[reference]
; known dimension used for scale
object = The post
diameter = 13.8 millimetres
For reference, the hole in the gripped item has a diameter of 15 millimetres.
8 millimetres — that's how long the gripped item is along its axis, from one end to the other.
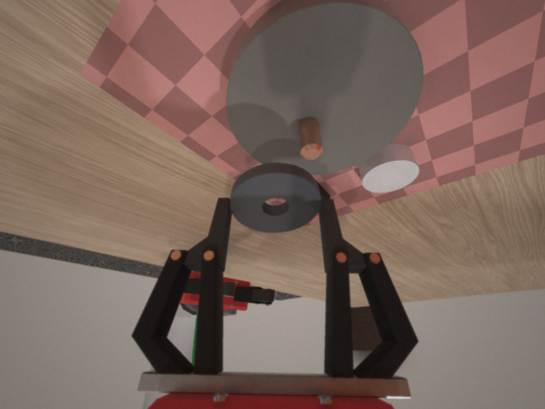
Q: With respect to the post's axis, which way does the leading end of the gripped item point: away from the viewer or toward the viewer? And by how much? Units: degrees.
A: 9 degrees away
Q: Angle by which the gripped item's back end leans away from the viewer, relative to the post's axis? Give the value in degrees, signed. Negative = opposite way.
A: -9
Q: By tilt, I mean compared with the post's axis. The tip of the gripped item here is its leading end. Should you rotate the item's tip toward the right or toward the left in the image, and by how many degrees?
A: Toward the right, 4°
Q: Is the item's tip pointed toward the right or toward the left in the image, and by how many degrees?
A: Toward the left, 4°
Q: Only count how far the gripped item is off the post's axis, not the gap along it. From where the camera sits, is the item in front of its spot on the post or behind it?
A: behind
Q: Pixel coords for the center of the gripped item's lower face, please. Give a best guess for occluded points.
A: (275, 196)
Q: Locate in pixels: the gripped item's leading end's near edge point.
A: (269, 162)
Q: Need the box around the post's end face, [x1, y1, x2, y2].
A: [303, 148, 319, 159]
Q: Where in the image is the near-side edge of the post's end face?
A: (312, 148)
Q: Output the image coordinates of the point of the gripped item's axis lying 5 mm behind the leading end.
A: (275, 203)
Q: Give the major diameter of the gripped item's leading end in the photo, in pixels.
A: 88
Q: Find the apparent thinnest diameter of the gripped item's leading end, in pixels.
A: 60
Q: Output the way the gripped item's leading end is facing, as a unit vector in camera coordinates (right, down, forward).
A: [-0.03, -0.75, 0.66]
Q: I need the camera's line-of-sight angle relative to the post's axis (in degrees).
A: 47
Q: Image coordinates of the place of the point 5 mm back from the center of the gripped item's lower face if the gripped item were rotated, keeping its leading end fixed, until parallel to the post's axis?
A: (275, 204)
